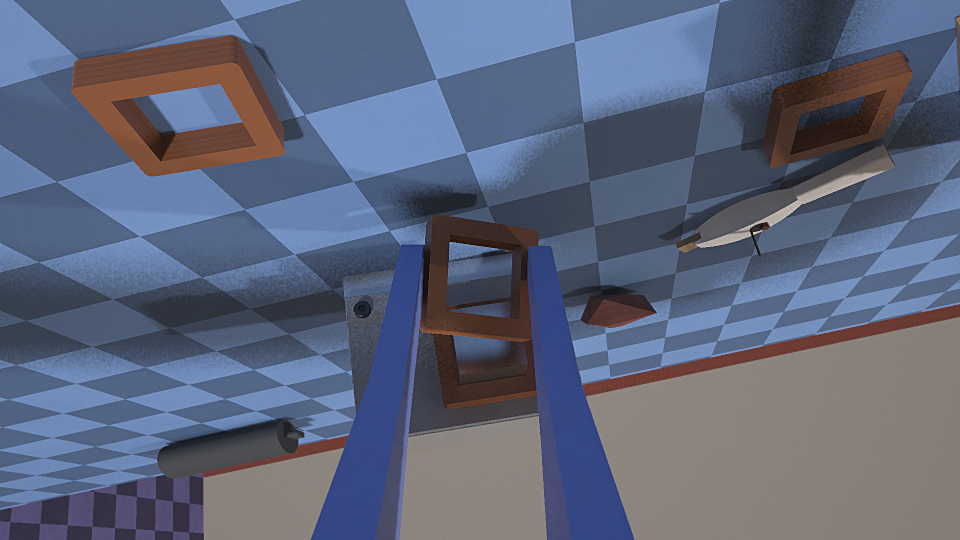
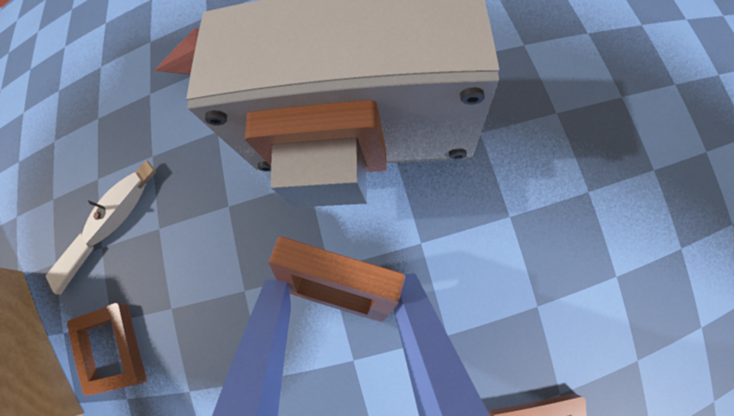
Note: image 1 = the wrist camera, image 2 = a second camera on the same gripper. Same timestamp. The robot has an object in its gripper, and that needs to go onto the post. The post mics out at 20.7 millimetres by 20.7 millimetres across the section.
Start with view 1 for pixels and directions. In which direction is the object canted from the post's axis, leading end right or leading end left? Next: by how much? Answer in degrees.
Left, 19.1 degrees
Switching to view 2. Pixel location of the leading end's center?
[339, 272]
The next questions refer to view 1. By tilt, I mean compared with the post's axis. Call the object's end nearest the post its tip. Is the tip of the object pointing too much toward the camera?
No
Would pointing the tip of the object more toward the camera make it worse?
No
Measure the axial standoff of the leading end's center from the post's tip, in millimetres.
18.6 mm
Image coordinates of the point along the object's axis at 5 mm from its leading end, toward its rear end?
[482, 278]
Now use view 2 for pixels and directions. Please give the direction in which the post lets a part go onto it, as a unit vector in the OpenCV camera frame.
[-0.03, -0.97, 0.23]
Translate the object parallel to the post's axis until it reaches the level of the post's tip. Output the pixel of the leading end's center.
[338, 205]
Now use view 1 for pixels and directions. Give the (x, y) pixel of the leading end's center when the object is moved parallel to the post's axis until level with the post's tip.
[474, 305]
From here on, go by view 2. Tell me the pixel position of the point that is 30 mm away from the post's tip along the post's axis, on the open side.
[323, 315]
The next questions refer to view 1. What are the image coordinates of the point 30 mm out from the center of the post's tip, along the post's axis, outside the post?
[493, 299]
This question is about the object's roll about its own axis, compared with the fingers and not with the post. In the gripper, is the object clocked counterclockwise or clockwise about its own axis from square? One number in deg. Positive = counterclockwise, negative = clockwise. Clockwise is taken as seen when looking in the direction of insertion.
-2.2
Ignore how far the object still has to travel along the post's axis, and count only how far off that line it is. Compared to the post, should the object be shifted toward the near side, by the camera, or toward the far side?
Toward the near side, 9.5 mm.
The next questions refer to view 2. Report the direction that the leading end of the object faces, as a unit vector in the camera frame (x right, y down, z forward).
[0.27, -0.87, 0.42]
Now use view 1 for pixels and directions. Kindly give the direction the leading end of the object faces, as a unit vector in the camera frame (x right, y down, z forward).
[-0.34, 0.21, 0.92]
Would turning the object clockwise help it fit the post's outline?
No.
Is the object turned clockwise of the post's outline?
Yes.
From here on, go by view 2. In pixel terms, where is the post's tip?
[322, 196]
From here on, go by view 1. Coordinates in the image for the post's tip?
[487, 336]
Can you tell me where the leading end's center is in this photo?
[476, 281]
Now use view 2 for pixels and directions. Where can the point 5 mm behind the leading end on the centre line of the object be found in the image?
[334, 289]
